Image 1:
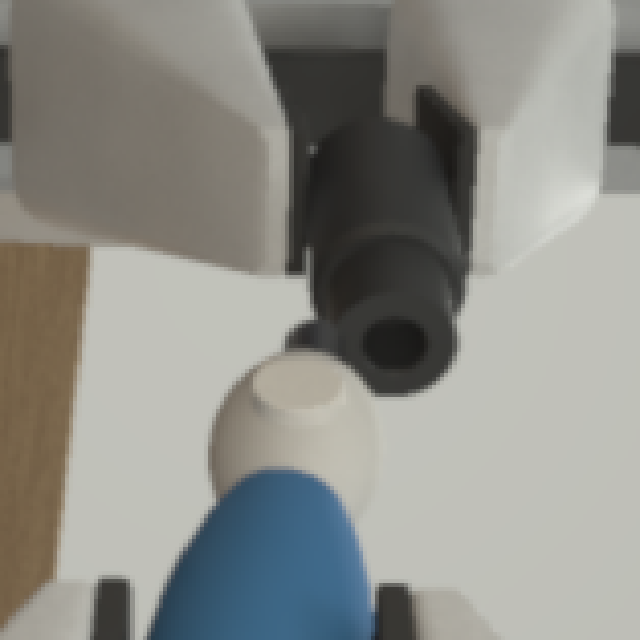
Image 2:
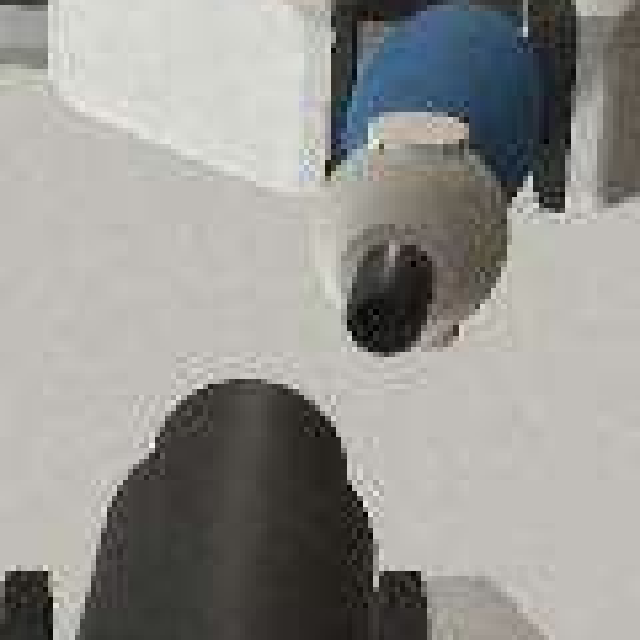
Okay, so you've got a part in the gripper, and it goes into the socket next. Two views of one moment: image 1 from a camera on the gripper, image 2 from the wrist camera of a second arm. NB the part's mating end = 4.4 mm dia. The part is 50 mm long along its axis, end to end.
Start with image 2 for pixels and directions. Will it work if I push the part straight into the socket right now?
No. Tilt the part's back end 7° left, pivoting on its leading end. Shift the part 6 mm left and 5 mm farther from the camera. Then slide it straight in.
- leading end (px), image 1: (316, 338)
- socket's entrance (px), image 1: (394, 345)
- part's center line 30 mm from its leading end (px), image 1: (265, 627)
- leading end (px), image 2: (381, 326)
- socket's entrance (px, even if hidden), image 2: (248, 466)
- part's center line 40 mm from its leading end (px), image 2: (453, 94)
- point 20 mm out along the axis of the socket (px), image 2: (269, 305)
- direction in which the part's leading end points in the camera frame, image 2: [-0.20, 0.34, -0.92]
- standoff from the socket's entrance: 7 mm
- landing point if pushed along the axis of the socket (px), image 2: (381, 383)
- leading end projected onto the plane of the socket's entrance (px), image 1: (313, 288)

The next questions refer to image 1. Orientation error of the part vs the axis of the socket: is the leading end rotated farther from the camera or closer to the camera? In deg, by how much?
farther, 1°
